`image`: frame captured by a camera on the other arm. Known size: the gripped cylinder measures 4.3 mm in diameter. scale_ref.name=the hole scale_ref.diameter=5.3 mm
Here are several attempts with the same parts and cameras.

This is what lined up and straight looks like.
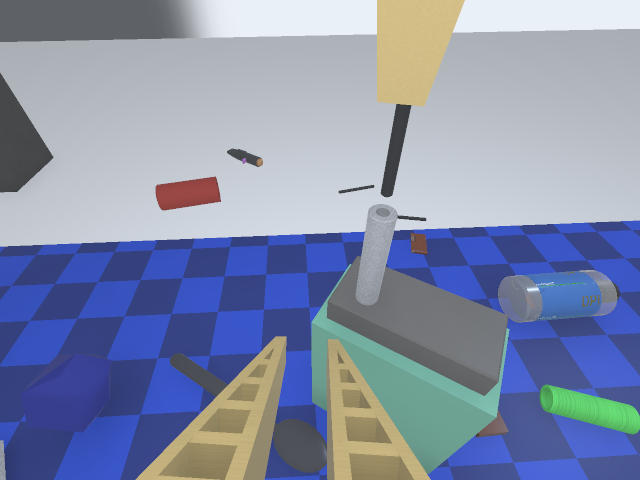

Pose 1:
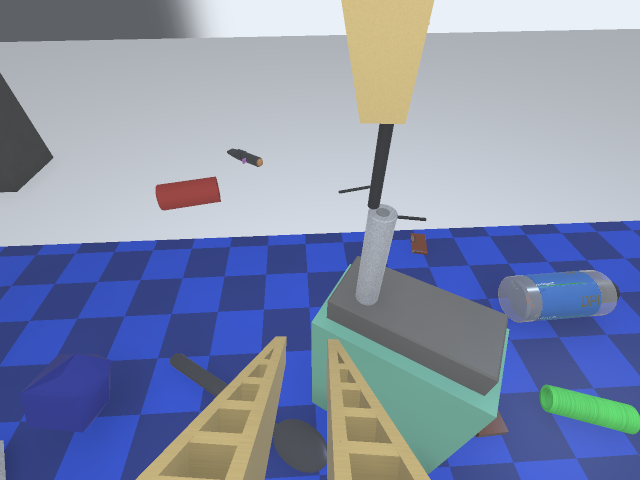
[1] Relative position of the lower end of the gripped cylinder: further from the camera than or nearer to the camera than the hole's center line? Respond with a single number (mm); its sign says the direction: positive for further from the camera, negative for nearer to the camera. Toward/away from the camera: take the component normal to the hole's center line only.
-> -1.6
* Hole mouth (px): [383, 212]
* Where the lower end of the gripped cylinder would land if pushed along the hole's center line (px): [372, 213]
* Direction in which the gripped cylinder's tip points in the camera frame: [0.01, 0.72, 0.69]

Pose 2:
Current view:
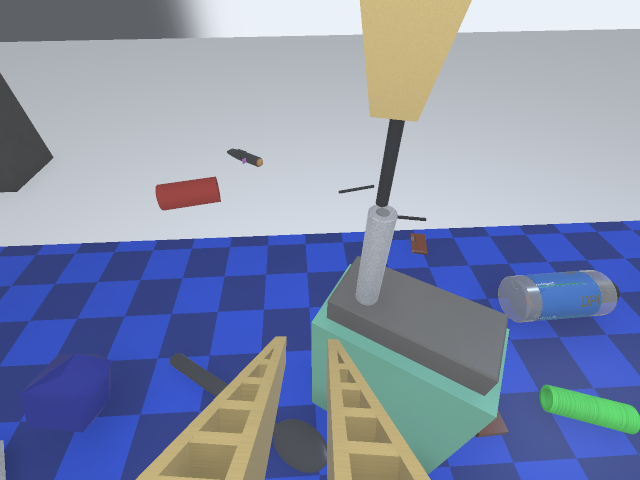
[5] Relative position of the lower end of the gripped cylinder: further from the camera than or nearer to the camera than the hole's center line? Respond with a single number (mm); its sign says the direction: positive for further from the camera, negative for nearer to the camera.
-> -5.2
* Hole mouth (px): [383, 212]
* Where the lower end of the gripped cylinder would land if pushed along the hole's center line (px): [378, 220]
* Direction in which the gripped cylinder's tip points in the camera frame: [0.01, 0.72, 0.69]

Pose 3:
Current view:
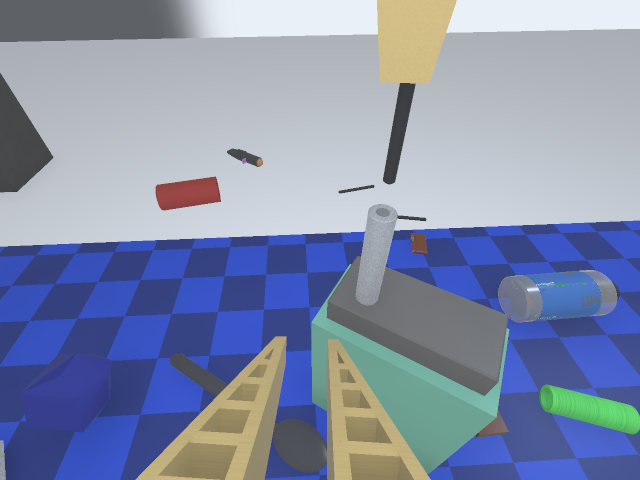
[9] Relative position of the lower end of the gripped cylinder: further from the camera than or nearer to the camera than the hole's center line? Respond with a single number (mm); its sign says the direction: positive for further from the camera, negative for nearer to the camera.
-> 0.2
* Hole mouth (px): [383, 212]
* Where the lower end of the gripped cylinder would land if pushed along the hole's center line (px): [382, 211]
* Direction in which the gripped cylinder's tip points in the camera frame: [0.01, 0.72, 0.69]

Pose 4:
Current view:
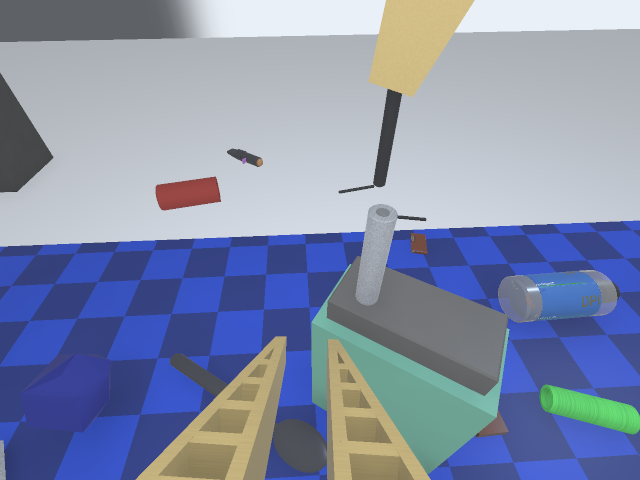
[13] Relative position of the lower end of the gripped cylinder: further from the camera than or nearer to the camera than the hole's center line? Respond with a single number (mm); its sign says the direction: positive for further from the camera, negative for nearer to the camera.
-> 0.2
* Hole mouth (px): [383, 212]
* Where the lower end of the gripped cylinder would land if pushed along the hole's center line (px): [374, 210]
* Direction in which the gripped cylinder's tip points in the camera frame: [0.01, 0.72, 0.69]

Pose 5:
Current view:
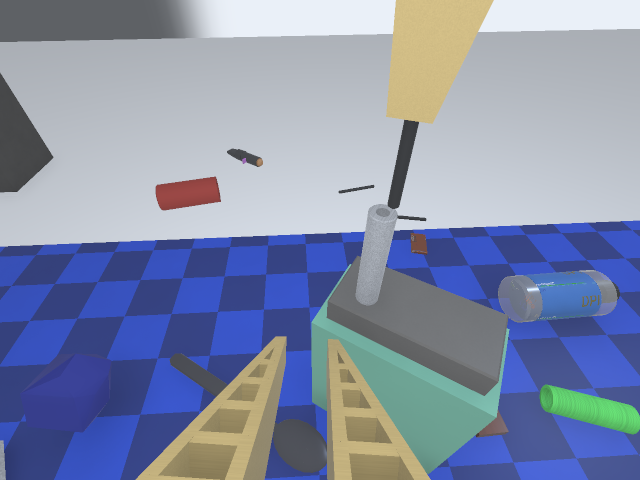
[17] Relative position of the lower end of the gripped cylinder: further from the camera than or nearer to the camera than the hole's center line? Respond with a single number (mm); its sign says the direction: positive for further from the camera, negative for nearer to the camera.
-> -1.4
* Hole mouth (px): [383, 212]
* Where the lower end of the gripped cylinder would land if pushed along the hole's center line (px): [390, 216]
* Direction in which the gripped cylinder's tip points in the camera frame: [0.01, 0.72, 0.69]

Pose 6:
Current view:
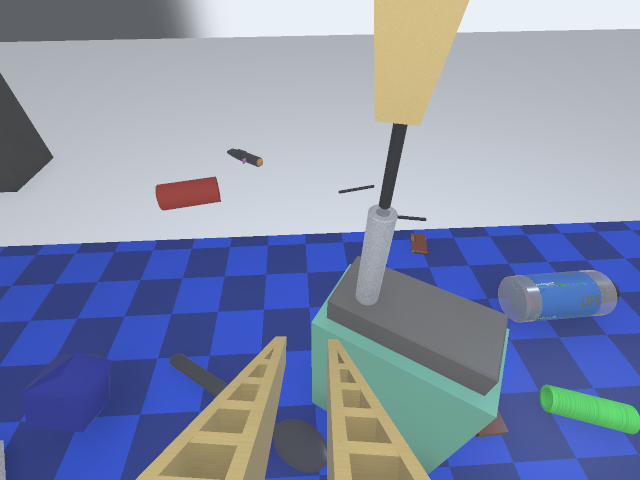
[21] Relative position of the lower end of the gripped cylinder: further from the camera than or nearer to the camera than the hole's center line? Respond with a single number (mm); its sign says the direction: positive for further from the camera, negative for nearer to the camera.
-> -0.3
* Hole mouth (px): [383, 212]
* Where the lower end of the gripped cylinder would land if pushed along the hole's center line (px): [383, 212]
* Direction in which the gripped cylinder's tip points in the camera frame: [0.01, 0.72, 0.69]

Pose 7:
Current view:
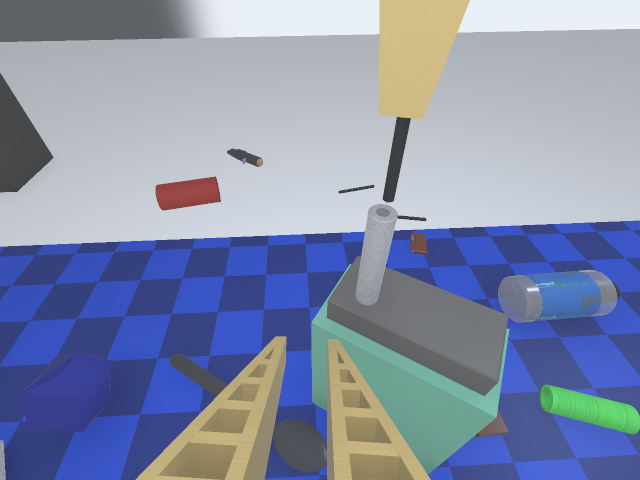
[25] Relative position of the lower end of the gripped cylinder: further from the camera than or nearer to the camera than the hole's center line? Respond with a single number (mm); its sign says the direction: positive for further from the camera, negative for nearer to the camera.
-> 3.8
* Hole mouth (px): [383, 212]
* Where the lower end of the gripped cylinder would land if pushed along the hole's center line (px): [386, 206]
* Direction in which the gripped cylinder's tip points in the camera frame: [0.02, 0.73, 0.69]
